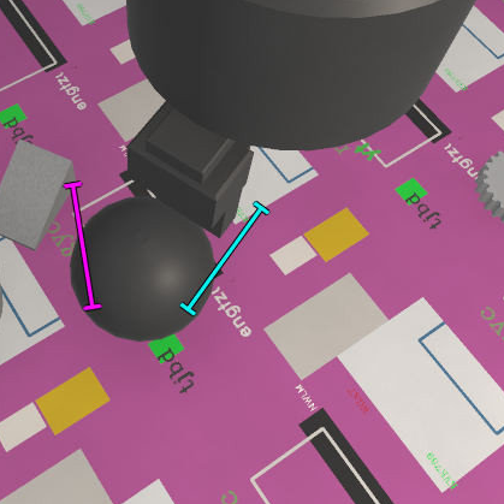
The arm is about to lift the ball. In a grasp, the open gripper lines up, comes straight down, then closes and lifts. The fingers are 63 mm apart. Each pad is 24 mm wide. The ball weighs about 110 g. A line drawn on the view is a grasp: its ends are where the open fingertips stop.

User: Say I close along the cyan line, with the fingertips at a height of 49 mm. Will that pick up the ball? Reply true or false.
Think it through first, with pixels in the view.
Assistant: Open fingertips: (187, 309) and (261, 207)
Way in: a finger hits the ball at (166, 286).
Answer: false
